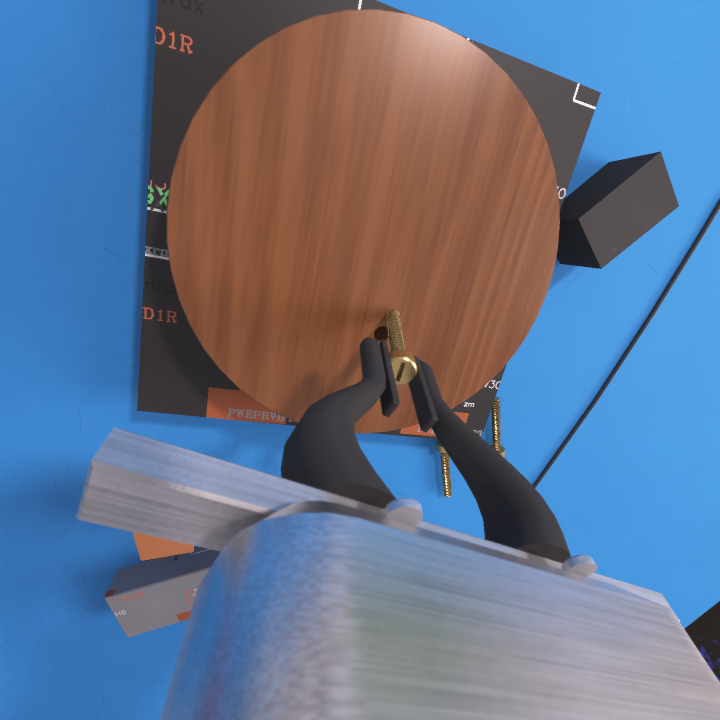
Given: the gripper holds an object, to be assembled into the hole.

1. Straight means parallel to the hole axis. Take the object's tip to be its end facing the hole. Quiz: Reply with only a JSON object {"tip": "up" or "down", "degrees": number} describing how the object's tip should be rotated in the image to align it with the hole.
{"tip": "down", "degrees": 11}
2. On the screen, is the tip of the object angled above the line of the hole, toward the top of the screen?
Yes
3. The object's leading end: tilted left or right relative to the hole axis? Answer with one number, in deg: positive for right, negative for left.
13
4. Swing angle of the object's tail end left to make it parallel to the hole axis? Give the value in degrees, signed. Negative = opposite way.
-13
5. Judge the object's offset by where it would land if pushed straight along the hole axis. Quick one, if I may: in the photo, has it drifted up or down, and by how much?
Up, 7.4 mm
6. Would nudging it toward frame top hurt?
Yes
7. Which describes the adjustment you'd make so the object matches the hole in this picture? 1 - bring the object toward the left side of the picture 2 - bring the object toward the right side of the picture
1
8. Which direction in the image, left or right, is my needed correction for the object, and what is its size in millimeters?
Left, 3.9 mm
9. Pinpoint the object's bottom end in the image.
(393, 315)
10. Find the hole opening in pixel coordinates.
(382, 334)
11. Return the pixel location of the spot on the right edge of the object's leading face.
(399, 315)
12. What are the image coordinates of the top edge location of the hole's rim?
(382, 326)
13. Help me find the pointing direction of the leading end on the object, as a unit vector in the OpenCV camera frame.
[0.02, -0.51, 0.86]
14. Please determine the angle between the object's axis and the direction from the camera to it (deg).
24
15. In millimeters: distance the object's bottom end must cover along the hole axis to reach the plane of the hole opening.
0.8 mm
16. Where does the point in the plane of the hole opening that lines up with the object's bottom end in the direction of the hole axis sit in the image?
(392, 314)
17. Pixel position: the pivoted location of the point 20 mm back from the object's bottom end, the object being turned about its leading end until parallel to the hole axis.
(410, 328)
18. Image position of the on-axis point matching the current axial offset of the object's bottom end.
(382, 335)
